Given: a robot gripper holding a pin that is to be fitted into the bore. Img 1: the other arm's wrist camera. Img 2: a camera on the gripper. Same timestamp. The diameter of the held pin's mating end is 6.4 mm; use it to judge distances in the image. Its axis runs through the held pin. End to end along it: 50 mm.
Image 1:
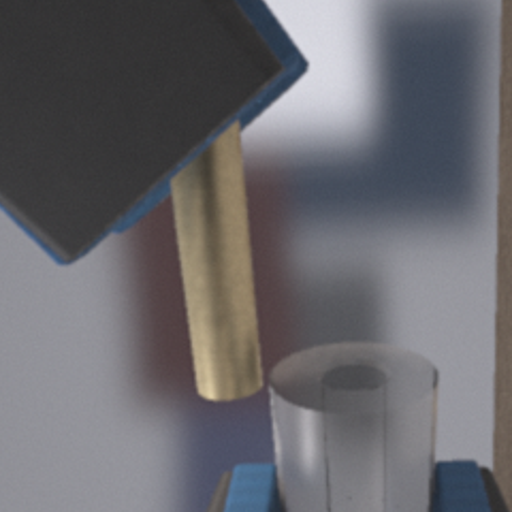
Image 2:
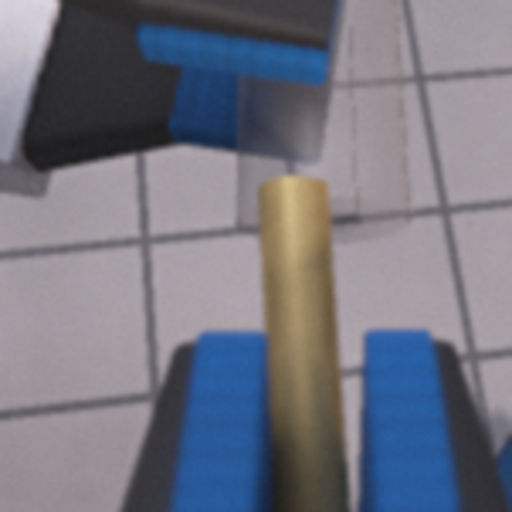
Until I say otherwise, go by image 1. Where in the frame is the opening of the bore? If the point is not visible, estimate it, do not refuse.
(354, 373)
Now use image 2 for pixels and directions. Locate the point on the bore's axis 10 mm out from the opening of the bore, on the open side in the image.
(327, 319)
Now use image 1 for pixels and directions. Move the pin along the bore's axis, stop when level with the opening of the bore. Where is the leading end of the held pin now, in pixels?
(230, 389)
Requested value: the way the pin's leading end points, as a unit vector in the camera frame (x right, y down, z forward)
[0.01, 0.93, 0.37]
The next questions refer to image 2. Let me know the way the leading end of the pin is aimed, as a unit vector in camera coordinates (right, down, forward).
[-0.07, -0.95, 0.32]
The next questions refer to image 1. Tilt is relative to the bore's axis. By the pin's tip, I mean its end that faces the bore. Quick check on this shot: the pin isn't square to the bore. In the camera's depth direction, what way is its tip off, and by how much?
Toward the camera, 2.2°
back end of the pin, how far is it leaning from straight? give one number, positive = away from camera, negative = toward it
+2.2°
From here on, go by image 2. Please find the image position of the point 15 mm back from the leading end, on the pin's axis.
(302, 356)
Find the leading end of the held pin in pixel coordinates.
(292, 187)
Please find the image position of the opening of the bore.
(324, 223)
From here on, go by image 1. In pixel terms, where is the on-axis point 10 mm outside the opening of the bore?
(352, 283)
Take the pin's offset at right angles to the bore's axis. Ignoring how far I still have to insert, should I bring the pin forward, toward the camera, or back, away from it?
I should bring it back.
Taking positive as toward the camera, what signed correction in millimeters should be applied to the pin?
-2 mm
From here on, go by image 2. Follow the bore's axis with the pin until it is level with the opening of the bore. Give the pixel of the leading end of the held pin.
(292, 184)
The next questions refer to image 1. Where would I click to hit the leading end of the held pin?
(230, 386)
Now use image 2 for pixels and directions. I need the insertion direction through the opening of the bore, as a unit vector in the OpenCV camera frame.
[-0.03, -0.95, 0.32]
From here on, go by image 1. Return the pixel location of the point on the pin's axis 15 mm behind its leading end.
(214, 237)
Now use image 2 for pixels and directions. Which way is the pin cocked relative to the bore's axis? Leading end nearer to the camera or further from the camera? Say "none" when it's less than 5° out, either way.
none
